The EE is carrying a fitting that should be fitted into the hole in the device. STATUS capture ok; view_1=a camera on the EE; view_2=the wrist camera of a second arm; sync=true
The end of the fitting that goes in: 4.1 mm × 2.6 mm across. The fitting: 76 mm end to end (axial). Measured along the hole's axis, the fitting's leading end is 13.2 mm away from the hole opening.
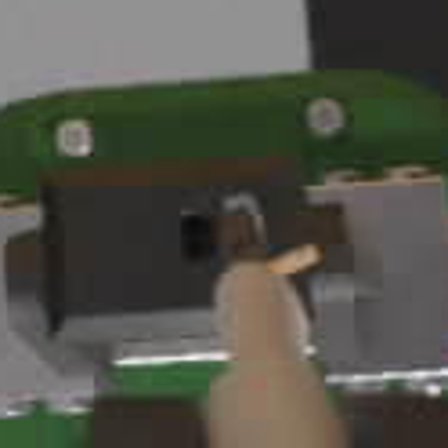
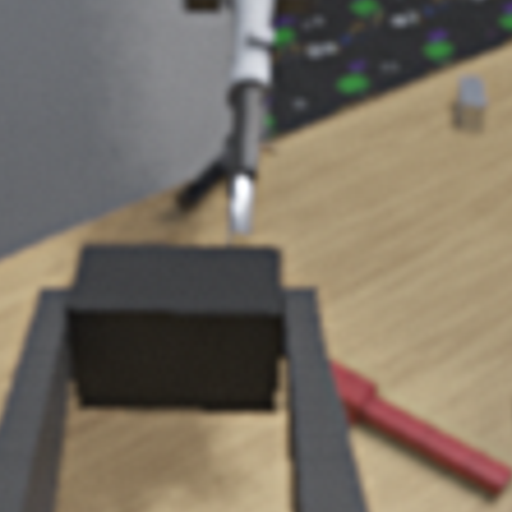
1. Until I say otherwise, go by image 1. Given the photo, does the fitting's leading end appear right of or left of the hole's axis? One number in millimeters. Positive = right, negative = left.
+4.4

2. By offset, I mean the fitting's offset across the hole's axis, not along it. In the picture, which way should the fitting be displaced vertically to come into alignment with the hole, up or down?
Down

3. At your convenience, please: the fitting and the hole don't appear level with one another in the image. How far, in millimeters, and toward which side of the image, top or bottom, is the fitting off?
Toward the top, 1.1 mm

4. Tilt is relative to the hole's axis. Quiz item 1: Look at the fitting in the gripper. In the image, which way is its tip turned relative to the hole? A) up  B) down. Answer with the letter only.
A

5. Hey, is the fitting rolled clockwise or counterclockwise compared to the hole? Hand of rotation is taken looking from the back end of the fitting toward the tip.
counterclockwise

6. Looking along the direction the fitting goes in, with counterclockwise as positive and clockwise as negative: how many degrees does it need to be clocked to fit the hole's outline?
-20°
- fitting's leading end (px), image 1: [243, 215]
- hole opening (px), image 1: [198, 237]
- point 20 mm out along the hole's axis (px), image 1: [194, 222]
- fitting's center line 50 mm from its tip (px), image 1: [277, 423]
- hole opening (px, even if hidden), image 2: [202, 289]
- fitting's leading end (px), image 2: [239, 239]
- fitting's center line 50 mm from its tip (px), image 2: [251, 6]
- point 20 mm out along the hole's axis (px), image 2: [210, 209]
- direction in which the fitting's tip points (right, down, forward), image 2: [-0.05, 0.85, -0.52]
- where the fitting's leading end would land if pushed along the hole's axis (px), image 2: [236, 295]
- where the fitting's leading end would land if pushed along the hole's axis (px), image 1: [243, 225]
